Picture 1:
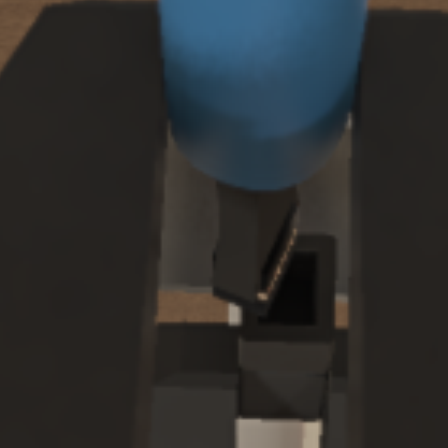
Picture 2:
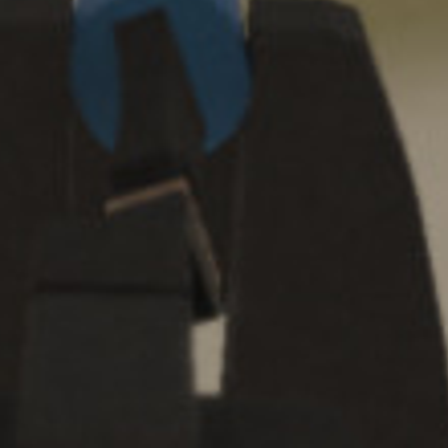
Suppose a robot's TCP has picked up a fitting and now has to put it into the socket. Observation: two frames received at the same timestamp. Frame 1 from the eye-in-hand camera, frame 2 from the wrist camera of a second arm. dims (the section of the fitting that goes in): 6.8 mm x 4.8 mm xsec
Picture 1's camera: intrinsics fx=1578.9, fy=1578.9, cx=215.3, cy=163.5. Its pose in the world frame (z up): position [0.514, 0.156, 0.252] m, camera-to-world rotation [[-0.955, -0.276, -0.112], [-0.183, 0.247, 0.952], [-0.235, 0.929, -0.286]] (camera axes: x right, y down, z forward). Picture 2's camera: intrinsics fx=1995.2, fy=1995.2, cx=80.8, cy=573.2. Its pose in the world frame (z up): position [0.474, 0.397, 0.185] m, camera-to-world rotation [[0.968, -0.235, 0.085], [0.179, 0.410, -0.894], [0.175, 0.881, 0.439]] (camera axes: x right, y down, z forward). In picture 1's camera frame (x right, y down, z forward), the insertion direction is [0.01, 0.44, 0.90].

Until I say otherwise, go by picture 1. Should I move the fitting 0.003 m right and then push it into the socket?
Not yet. Roll the fitting 21 degrees counterclockwise, as seen from its tail end. Then make that move, and push it straight in.
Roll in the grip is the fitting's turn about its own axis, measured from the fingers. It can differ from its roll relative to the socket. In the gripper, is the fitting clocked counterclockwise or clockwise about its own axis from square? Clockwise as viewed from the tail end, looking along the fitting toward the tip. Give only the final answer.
clockwise
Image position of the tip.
(254, 274)
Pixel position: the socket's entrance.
(288, 286)
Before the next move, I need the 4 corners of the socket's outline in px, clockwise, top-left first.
(260, 249), (317, 251), (316, 325), (258, 323)
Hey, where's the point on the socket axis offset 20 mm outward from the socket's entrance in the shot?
(296, 190)
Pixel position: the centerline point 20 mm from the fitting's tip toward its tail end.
(257, 174)
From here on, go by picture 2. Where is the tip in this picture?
(164, 283)
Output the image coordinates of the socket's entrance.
(110, 302)
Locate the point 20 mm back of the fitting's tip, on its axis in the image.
(161, 142)
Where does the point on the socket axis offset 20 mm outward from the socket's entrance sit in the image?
(114, 157)
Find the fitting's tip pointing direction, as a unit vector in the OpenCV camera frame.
[-0.02, 0.58, -0.81]
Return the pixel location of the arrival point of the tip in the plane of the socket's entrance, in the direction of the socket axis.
(164, 303)
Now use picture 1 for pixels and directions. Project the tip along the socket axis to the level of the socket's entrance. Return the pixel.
(253, 285)
